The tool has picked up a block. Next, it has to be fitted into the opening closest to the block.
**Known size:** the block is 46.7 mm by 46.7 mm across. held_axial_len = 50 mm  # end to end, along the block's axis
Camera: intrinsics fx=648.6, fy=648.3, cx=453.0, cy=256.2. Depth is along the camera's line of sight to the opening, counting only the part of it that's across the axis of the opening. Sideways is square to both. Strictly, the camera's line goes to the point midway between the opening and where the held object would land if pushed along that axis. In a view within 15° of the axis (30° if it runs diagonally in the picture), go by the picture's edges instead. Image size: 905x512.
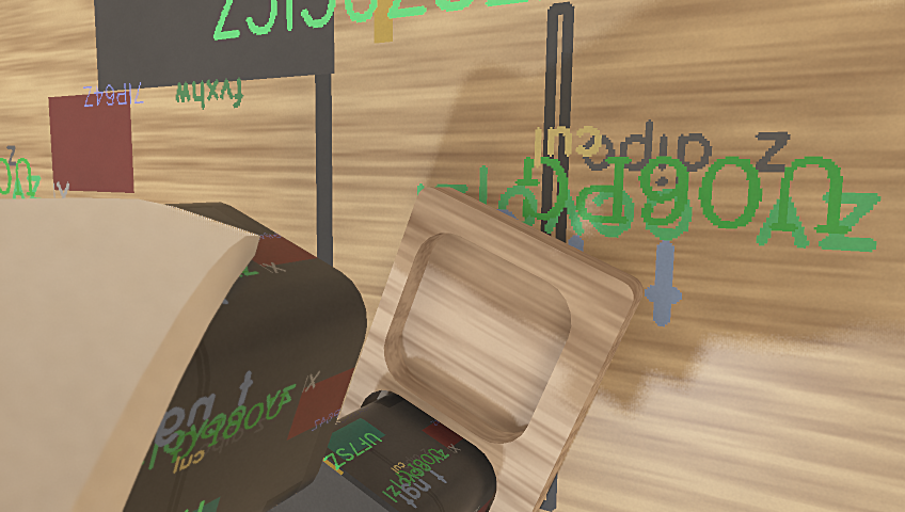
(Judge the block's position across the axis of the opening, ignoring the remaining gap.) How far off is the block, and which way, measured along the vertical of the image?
16.1 mm toward the top
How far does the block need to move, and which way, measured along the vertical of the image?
16.1 mm toward the bottom
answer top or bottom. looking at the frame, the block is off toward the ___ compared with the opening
top
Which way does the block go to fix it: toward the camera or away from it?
Toward the camera, 3.3 mm.
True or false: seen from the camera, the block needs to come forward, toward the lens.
True
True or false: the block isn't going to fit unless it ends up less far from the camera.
True
